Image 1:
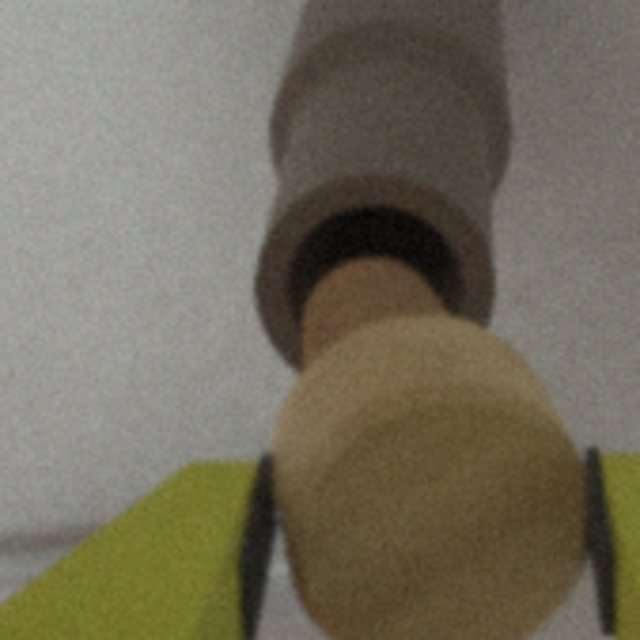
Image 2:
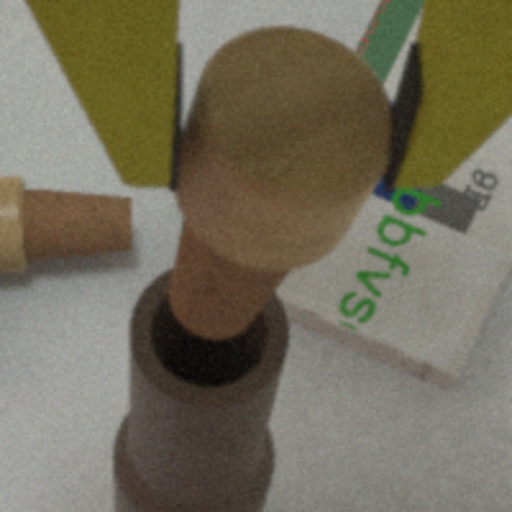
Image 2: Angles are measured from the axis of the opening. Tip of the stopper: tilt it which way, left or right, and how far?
9.5° to the right

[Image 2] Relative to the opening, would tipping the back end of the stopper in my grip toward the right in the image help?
No

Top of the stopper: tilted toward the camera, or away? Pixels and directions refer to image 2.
Away
